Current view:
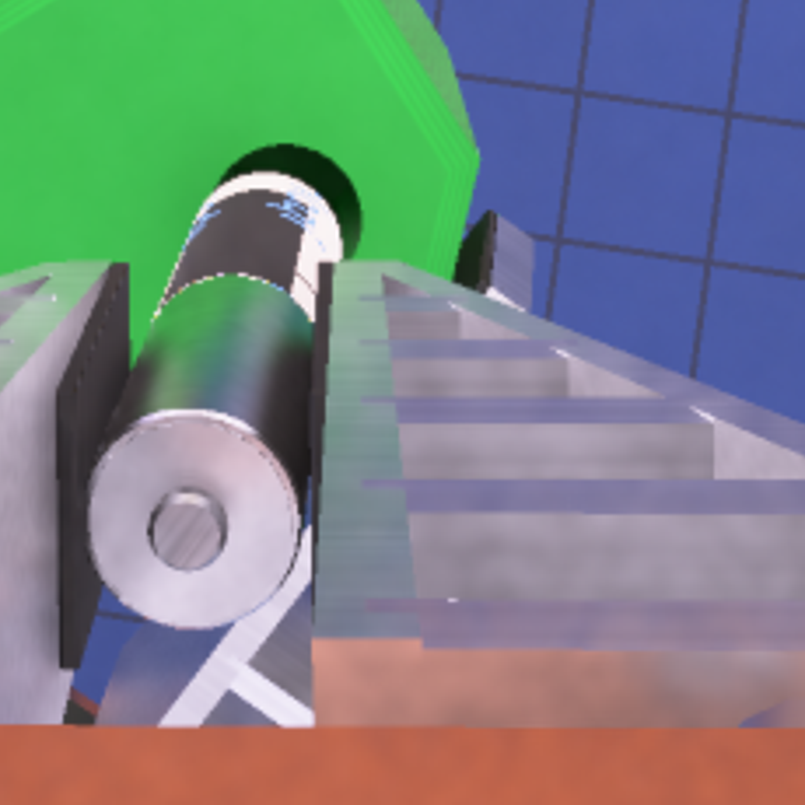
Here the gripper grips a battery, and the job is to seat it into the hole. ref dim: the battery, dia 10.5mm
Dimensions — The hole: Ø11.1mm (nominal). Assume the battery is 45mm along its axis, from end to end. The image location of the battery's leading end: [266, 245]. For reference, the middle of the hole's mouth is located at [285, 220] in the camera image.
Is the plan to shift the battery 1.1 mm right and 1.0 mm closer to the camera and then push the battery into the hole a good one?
No. Swing the battery's tail end 2° right, pivoting on its tip. Then make that move, and push it straight in.
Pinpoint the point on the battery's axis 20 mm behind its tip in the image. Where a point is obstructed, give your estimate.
[239, 344]
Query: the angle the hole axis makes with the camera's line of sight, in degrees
15
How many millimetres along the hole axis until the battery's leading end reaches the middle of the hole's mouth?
3.6 mm
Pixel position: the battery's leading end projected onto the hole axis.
[283, 234]
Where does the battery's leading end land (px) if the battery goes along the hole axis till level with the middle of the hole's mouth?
[268, 231]
